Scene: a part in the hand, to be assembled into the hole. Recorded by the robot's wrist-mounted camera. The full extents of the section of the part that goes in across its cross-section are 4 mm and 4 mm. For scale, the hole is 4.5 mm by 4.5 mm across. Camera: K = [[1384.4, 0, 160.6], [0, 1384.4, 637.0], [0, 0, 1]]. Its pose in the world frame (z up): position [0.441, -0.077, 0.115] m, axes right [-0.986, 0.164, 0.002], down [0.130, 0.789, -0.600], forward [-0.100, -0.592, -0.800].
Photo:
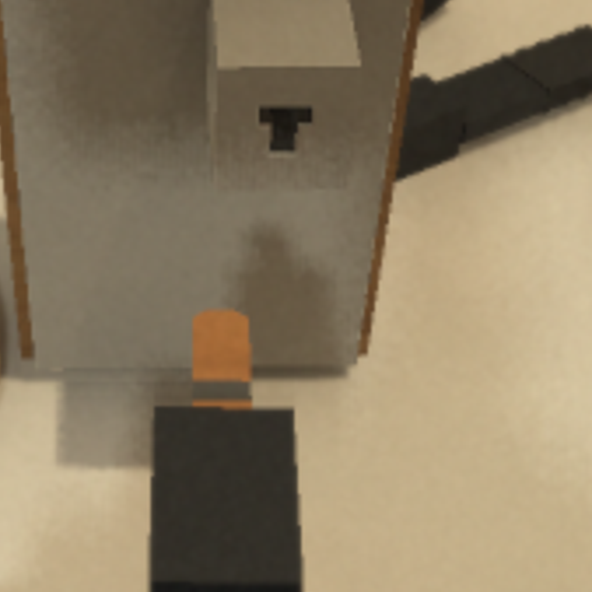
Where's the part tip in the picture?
(219, 319)
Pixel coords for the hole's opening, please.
(284, 131)
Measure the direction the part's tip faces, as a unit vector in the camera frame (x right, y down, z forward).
[0.02, -0.80, 0.60]
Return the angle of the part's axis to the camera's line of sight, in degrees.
40.1
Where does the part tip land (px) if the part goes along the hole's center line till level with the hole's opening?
(206, 104)
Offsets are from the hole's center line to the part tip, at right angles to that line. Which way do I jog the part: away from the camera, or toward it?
away
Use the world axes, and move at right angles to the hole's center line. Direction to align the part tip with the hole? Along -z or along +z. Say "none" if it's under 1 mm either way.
-z
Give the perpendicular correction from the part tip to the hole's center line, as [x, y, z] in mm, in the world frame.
[-6.9, 1.0, -2.6]
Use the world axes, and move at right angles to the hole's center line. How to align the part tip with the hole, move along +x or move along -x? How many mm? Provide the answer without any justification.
7 mm -x
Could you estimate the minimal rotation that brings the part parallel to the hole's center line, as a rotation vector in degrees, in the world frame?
[0, 0, 2]
